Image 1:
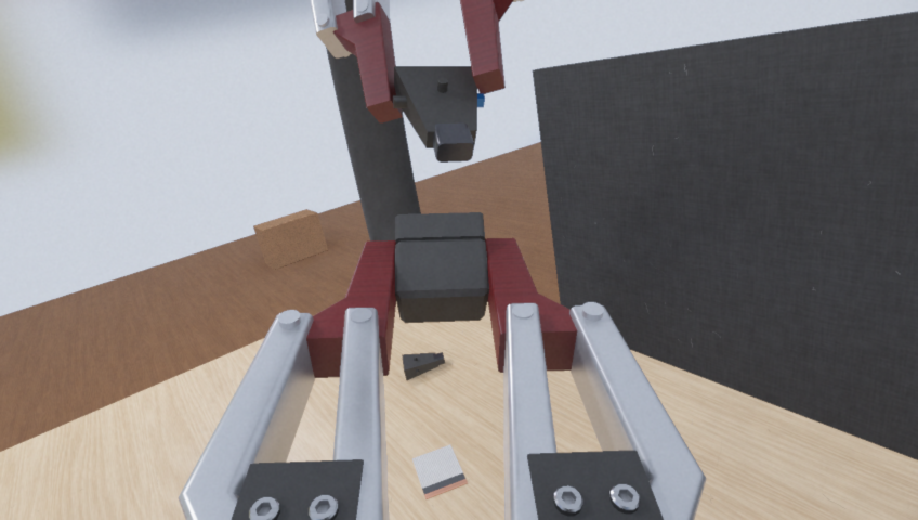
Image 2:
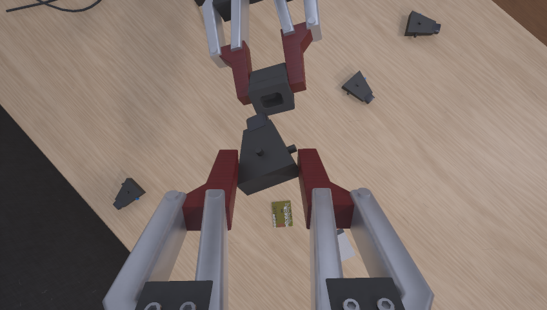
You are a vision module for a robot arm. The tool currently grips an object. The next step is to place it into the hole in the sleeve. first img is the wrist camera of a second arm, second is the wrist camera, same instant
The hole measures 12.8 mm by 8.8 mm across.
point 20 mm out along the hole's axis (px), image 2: x=271, y=122
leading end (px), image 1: x=455, y=152
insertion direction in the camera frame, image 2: [0.01, -0.71, 0.71]
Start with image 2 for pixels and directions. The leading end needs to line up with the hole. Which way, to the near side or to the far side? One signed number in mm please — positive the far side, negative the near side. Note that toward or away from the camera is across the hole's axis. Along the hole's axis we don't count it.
+4.4
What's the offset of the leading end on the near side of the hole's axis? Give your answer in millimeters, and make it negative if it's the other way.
+4.4
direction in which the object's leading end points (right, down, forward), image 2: [-0.17, -0.79, 0.59]
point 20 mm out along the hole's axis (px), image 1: x=437, y=176
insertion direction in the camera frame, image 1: [0.05, 0.88, -0.47]
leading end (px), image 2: x=257, y=119
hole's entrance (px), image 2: x=271, y=100
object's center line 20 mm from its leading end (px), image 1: x=444, y=113
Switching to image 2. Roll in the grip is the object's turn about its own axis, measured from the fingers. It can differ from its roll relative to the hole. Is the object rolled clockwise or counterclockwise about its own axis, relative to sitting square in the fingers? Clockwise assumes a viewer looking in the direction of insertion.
counterclockwise
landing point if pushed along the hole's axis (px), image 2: x=259, y=94
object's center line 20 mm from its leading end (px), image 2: x=263, y=148
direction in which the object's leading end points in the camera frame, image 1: [0.18, 0.76, -0.62]
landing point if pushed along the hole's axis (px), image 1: x=459, y=219
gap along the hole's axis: 23.3 mm
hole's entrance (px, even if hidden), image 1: x=439, y=232
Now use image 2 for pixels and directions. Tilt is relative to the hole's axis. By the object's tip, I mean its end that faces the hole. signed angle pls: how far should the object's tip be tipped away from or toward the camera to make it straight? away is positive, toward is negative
+7°
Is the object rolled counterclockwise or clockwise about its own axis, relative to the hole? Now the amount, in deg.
6° counterclockwise
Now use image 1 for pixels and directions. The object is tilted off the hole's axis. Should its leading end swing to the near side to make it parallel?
no
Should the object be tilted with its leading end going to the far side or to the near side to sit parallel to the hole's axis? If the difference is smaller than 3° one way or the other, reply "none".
far side
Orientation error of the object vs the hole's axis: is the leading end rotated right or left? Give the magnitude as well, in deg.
8° right
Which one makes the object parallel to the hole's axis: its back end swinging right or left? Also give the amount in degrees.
8° right
